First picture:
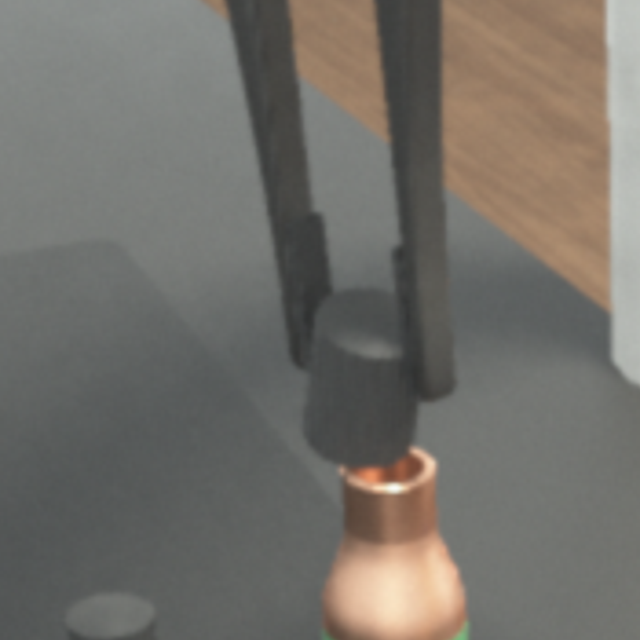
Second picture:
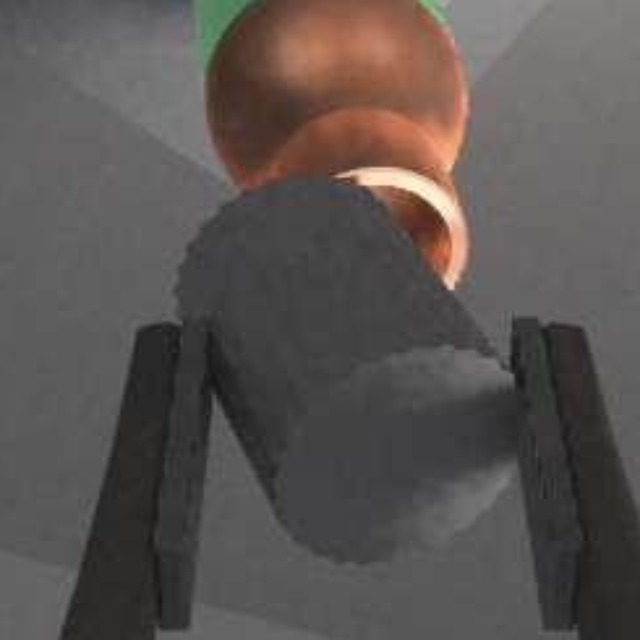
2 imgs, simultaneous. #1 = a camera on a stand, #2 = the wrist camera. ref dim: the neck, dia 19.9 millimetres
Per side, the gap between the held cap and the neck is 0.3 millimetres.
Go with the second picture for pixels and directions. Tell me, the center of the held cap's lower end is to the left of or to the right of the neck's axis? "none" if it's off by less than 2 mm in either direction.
Left
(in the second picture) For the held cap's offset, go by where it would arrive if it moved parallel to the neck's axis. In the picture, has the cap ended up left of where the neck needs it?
Yes
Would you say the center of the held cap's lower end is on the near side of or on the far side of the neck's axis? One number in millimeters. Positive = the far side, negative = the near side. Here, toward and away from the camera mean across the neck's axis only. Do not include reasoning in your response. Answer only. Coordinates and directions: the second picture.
-2.2
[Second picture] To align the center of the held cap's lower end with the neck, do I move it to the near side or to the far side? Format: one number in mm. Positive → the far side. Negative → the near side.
2.2
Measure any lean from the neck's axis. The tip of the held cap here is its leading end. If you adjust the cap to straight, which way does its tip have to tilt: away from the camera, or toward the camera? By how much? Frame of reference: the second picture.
Away from the camera, 5 degrees
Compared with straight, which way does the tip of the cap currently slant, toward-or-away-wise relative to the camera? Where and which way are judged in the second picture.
Toward the camera
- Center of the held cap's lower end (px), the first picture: [358, 434]
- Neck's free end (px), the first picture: [387, 466]
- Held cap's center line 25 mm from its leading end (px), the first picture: [370, 340]
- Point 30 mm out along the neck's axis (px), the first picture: [382, 336]
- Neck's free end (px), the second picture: [373, 254]
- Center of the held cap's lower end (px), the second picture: [289, 276]
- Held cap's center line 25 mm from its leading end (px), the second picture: [383, 427]
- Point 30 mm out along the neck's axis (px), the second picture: [417, 430]
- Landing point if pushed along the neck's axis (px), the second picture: [285, 254]
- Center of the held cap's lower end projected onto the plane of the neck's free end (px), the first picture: [359, 452]
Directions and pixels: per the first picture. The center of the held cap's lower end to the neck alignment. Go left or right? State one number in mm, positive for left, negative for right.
-6.0
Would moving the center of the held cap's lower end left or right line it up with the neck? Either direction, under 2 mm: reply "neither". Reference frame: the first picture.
Right
